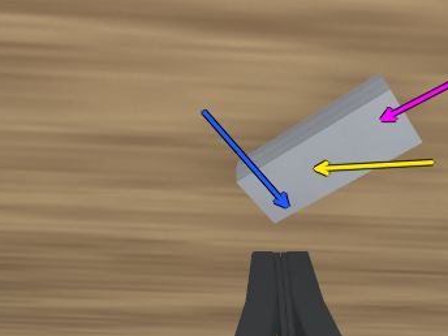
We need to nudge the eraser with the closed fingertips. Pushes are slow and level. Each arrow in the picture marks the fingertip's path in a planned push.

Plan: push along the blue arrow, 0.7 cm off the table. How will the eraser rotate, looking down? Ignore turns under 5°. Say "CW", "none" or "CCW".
CCW
